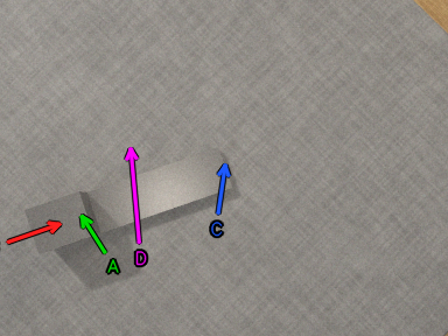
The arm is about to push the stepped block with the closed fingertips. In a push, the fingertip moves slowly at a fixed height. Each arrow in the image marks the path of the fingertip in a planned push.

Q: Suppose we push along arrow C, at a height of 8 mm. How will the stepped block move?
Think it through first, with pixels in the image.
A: The push goes from (218, 213) to (225, 165).
In the image, it goes mostly up.
The center of mass is at (102, 209).
The push's line passes right of the center of mass.
Pushing up, right of the center of mass, turns it counterclockwise.
Answer: It slides, and turns counterclockwise by about 10° (seen from above).
